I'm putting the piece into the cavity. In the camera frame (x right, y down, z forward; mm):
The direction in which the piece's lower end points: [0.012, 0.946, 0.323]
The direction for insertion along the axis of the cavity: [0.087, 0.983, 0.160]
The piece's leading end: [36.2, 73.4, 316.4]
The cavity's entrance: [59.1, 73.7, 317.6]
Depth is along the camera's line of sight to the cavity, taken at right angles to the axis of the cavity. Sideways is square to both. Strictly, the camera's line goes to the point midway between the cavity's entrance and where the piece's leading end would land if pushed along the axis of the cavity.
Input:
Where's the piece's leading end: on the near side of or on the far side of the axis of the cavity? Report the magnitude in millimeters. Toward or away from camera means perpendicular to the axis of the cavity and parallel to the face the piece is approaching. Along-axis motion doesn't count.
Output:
3.9 mm to the near side

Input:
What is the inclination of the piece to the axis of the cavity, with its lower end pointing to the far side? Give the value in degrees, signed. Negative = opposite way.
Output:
9

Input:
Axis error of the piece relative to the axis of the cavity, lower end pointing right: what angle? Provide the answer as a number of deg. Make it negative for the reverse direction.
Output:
-5

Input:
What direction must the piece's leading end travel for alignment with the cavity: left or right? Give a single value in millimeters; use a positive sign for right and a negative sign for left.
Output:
22.4
